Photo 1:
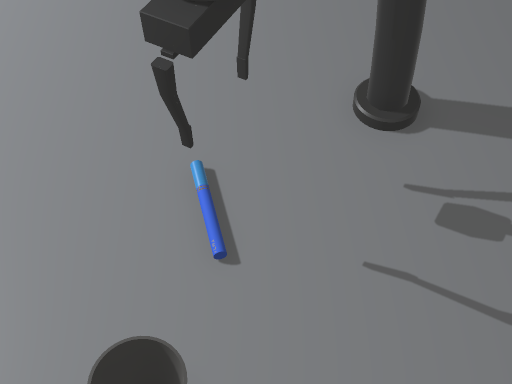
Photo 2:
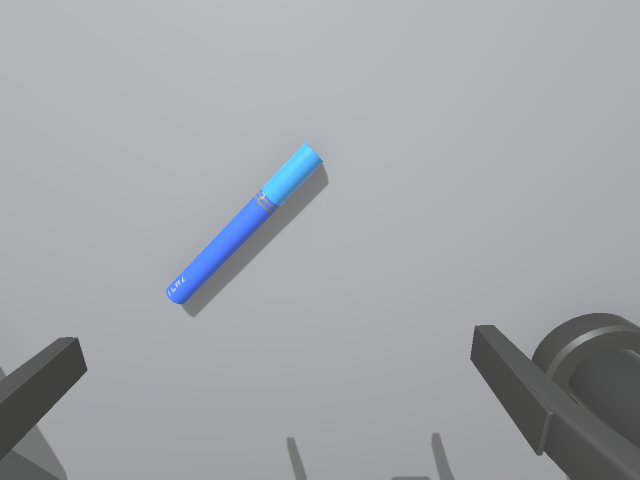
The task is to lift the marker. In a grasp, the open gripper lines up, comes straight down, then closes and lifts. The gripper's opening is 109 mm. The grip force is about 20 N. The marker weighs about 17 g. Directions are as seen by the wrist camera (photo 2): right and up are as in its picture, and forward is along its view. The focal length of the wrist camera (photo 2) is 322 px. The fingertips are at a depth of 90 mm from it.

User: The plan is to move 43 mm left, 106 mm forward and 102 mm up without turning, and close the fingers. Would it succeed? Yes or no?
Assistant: No
